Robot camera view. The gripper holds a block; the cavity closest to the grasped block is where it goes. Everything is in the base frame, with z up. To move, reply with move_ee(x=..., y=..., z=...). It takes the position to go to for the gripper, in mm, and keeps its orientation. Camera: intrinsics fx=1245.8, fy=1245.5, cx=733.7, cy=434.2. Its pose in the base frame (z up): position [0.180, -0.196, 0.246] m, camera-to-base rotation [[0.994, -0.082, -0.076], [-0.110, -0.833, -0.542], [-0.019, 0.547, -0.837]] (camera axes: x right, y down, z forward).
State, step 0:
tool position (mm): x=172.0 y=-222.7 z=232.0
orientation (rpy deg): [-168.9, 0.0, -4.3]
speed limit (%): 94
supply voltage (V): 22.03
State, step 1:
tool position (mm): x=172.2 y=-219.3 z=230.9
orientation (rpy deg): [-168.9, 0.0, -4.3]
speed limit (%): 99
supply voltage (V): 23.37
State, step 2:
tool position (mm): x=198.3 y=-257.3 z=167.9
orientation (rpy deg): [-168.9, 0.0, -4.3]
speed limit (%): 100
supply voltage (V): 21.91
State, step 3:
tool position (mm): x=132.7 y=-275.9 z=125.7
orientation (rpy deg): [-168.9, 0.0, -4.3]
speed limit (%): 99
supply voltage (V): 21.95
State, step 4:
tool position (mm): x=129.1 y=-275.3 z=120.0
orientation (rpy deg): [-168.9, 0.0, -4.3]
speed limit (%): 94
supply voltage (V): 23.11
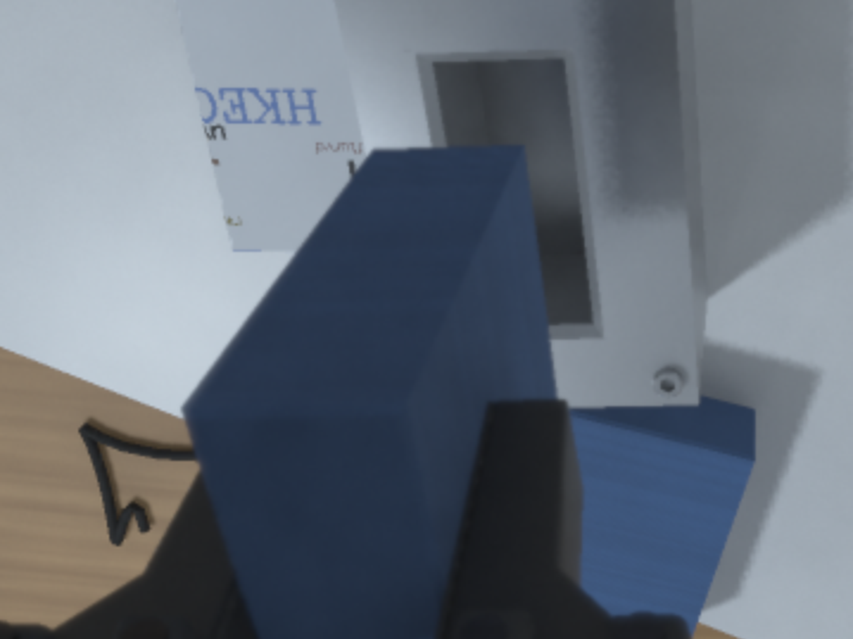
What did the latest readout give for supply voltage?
23.11 V
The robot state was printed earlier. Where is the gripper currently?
x=129.1 y=-275.3 z=120.0
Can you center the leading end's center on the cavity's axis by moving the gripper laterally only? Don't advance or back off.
move_ee(x=129.1, y=-275.3, z=120.0)
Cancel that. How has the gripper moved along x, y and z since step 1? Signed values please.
x=-43.1 y=-56.0 z=-110.9
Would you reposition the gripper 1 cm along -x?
move_ee(x=119.1, y=-275.3, z=120.0)
